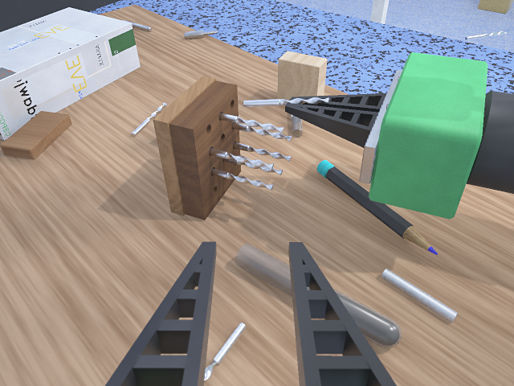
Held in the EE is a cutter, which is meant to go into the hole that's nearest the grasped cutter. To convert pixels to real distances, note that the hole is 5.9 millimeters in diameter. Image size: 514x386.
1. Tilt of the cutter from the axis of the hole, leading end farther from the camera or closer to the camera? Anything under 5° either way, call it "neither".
neither
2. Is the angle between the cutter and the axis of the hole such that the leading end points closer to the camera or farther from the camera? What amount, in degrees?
3° closer
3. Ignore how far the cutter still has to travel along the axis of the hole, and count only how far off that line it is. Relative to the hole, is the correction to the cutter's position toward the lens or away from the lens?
Toward the lens
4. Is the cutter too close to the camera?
No.
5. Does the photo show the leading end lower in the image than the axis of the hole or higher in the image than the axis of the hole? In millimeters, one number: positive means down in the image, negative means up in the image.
-1.8
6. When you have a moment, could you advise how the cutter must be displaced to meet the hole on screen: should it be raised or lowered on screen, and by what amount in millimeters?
Lowered, 1.8 mm
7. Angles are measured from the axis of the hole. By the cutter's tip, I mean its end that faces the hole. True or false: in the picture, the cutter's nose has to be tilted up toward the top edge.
True
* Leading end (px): [243, 103]
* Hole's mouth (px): [232, 104]
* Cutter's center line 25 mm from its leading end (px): [281, 102]
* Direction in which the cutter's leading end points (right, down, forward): [-0.96, -0.02, 0.29]
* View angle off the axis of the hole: 66°
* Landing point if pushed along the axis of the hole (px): [234, 101]
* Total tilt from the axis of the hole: 14°
